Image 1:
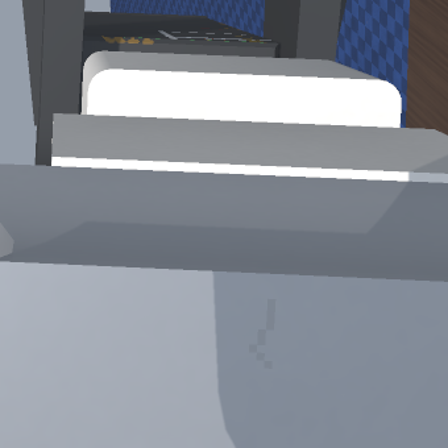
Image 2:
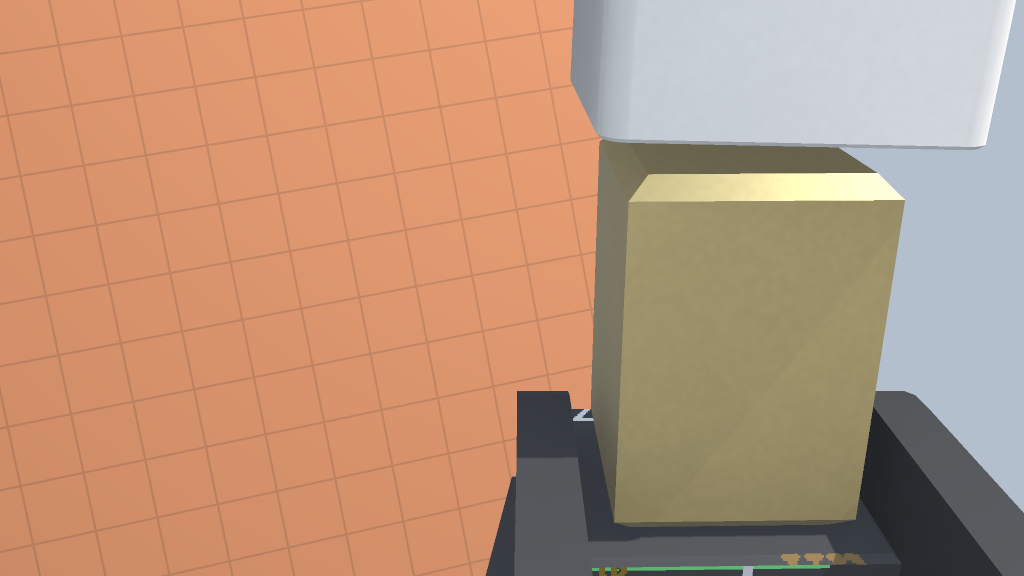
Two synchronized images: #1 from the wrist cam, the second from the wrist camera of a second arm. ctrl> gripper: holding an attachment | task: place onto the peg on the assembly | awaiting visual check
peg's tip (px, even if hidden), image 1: [209, 181]
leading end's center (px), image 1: [207, 183]
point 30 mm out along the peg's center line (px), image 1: [261, 246]
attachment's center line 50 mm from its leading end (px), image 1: [298, 321]
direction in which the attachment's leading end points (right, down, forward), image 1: [0.03, -0.09, 1.00]
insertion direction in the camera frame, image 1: [0.01, -0.09, 1.00]
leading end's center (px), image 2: [748, 110]
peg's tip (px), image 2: [735, 148]
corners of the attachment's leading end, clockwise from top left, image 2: [568, 79], [854, 86], [996, 151], [598, 143]
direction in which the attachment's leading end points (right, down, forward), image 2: [-0.03, 0.93, 0.36]
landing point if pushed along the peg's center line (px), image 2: [744, 148]
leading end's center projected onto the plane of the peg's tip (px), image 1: [203, 178]
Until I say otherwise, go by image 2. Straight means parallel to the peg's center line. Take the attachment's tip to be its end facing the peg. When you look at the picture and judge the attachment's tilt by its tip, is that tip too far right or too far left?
The tip is too far left.
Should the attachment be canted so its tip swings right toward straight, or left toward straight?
Right
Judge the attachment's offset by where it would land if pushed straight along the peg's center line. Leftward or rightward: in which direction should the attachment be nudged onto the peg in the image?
Leftward
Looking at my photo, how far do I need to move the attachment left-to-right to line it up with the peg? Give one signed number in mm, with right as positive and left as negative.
-1 mm
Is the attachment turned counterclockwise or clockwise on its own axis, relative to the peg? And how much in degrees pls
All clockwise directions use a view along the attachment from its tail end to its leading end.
0 deg
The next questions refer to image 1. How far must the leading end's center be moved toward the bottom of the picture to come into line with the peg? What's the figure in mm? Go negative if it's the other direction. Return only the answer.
0
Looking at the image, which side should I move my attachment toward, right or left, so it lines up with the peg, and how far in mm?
Right, 1 mm
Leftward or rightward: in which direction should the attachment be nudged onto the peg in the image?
Rightward
